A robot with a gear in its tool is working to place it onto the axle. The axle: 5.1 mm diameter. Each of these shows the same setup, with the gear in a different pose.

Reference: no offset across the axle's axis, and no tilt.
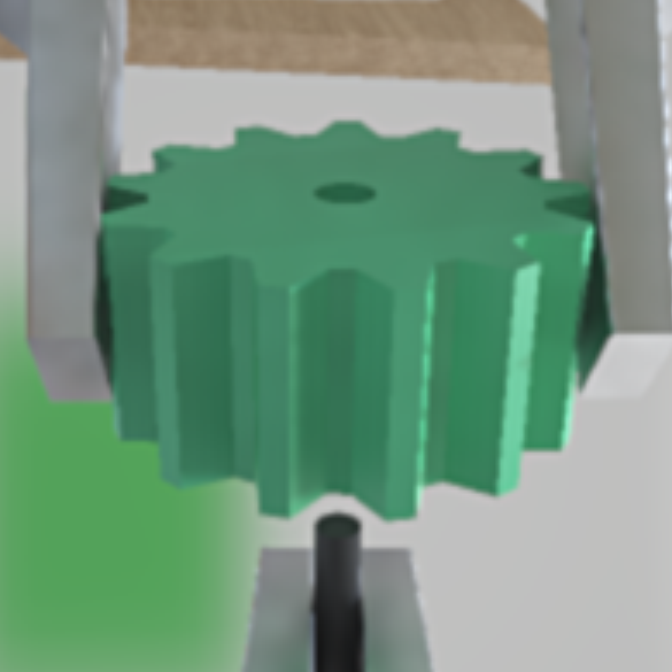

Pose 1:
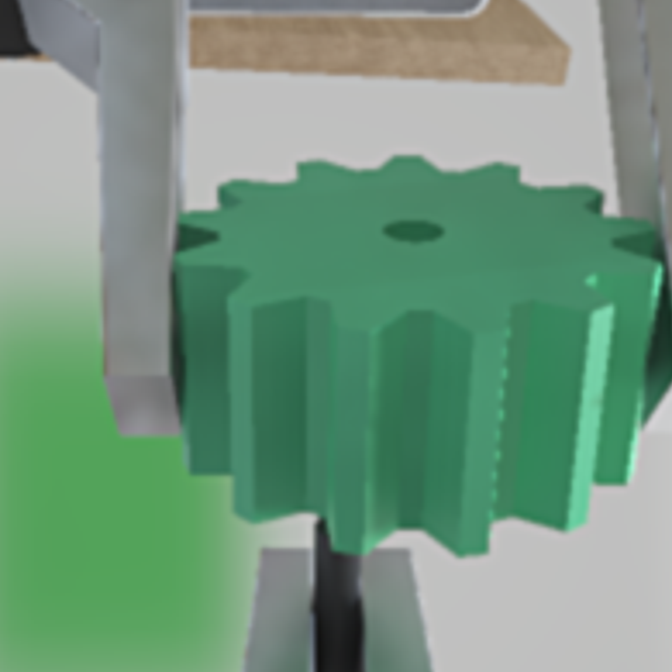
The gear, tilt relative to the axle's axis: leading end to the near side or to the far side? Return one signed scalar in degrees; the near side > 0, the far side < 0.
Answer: 0
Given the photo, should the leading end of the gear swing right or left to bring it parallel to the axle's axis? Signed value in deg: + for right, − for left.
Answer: 0
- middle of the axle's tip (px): (338, 525)

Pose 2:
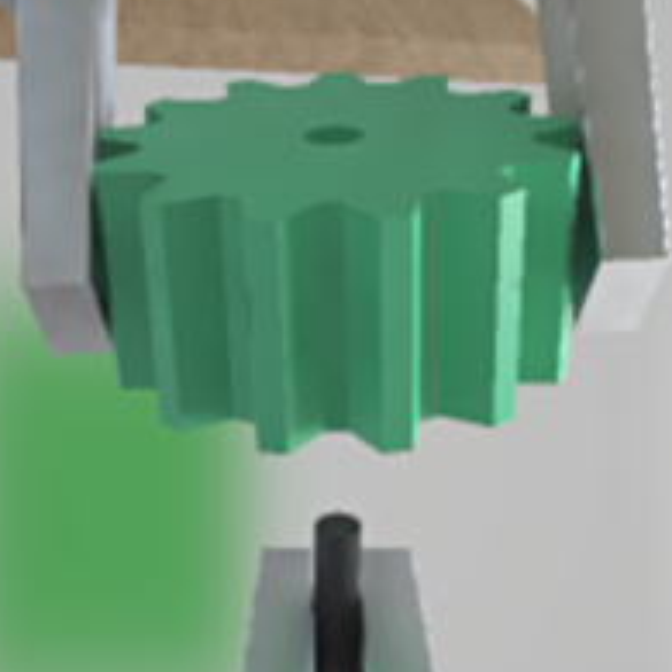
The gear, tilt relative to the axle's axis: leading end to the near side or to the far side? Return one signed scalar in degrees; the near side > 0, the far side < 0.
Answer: 0
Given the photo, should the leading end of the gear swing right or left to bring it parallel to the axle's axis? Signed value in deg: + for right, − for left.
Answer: -2
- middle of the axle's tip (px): (338, 525)

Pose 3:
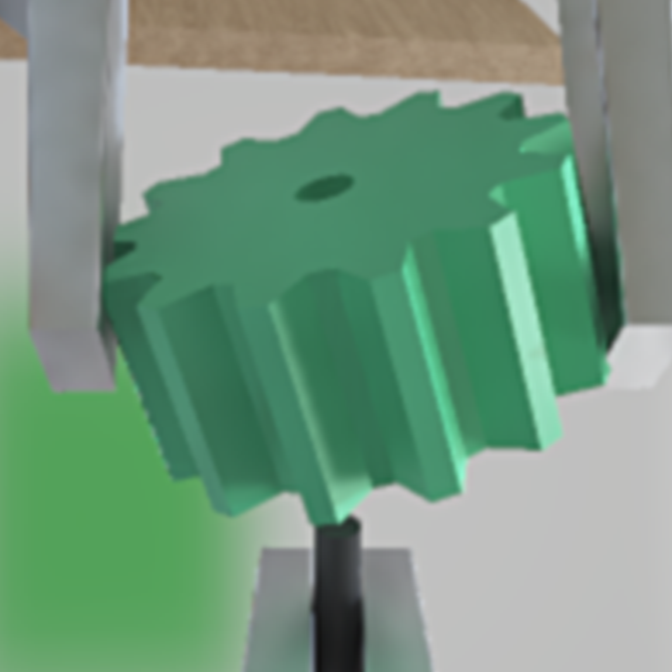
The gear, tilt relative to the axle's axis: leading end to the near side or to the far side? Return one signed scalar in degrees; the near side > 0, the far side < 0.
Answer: -2
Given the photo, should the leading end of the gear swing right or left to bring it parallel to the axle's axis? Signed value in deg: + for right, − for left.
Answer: -16
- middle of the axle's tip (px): (338, 525)

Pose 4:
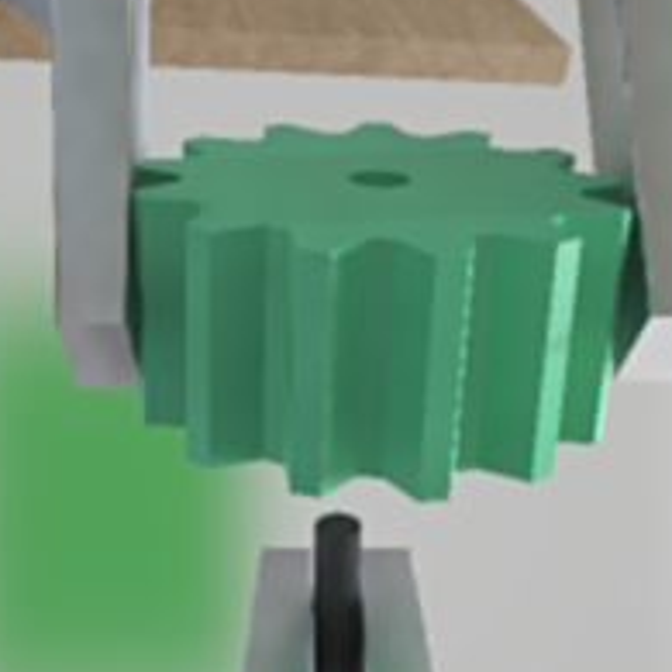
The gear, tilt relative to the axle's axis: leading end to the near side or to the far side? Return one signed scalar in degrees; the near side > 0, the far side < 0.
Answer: 4
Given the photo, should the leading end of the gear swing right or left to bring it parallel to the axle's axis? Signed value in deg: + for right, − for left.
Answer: 1
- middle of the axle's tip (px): (338, 525)

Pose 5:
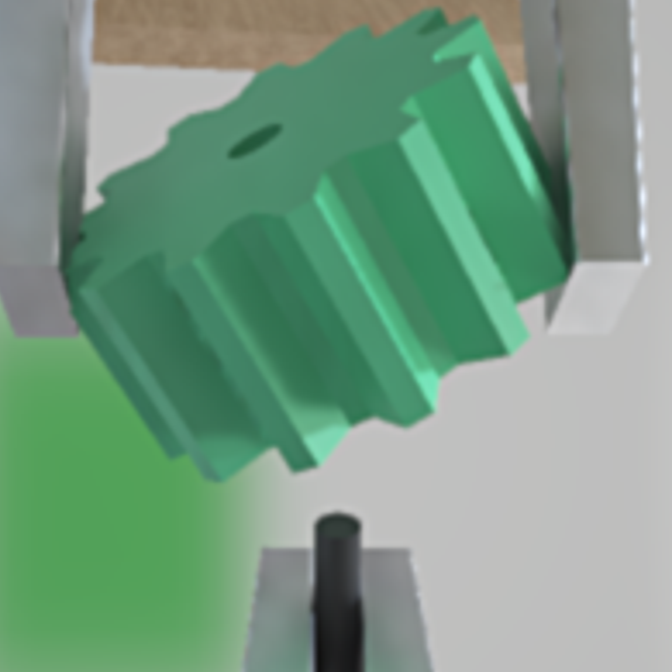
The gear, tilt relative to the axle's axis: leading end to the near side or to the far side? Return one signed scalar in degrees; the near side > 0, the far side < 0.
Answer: -2
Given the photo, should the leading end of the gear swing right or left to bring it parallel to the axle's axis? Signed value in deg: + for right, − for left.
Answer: -28
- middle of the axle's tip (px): (338, 525)
